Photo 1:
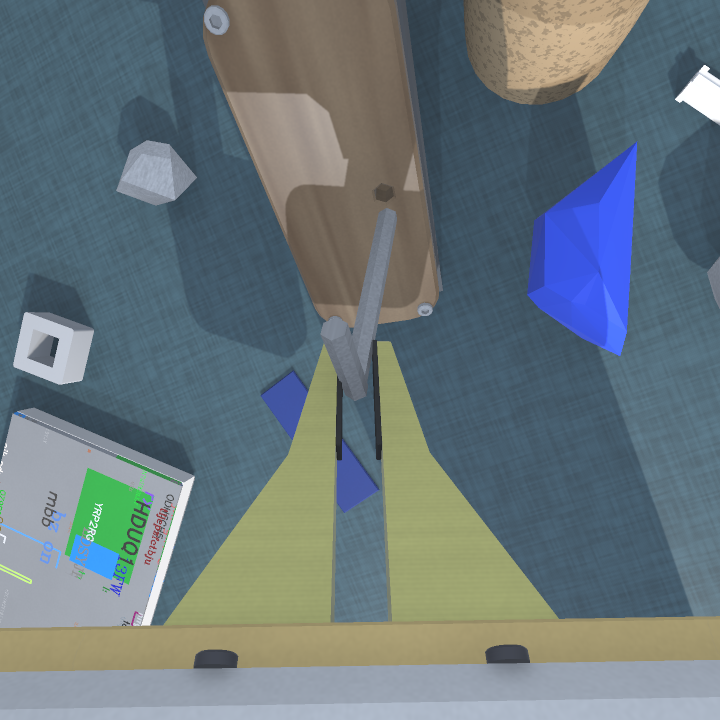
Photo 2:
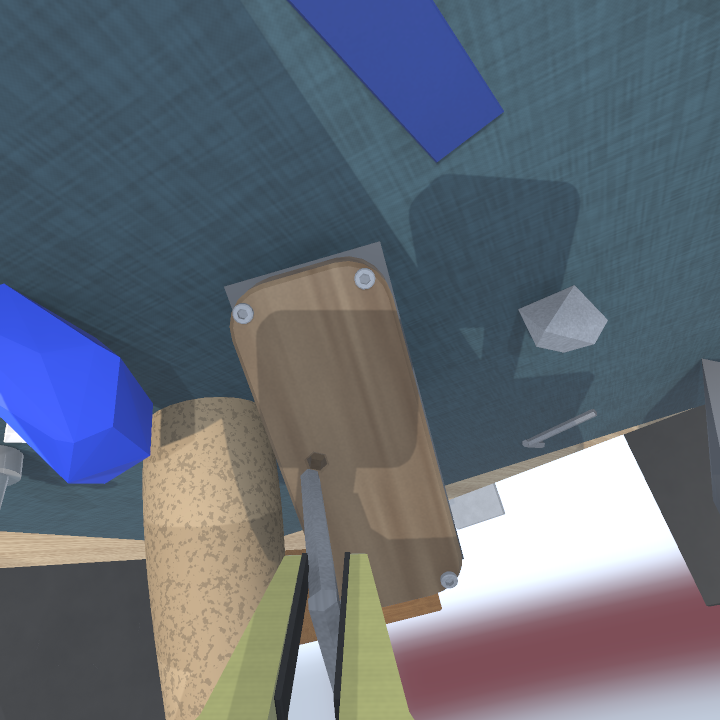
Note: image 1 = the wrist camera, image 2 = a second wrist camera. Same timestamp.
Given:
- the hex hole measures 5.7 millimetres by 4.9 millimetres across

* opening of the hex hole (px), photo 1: (383, 194)
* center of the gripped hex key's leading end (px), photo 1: (388, 215)
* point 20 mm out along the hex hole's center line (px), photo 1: (383, 240)
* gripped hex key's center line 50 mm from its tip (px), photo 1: (355, 377)
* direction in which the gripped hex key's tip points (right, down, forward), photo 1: [0.16, -0.82, 0.55]
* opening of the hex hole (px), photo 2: (316, 462)
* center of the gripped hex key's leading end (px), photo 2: (310, 477)
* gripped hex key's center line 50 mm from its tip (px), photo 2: (325, 607)
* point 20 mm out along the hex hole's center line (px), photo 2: (311, 504)
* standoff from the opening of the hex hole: 8.6 mm
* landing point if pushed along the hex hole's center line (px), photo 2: (312, 460)
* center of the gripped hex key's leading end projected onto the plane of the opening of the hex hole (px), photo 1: (388, 196)
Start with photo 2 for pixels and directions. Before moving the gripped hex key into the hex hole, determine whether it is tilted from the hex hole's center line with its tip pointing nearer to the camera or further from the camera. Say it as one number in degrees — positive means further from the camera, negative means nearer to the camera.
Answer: 8
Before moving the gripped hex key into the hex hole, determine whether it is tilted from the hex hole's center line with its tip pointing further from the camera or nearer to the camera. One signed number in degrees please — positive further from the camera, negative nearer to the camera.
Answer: 8
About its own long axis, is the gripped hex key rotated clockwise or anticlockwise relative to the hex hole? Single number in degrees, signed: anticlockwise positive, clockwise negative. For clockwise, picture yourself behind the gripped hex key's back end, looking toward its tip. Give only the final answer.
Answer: -3
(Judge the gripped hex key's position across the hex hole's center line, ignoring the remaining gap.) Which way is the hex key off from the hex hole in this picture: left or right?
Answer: left
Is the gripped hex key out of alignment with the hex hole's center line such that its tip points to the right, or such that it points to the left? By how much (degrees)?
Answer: left, 6°
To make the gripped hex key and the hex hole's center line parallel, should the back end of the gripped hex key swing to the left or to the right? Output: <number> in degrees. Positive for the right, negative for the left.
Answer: -6
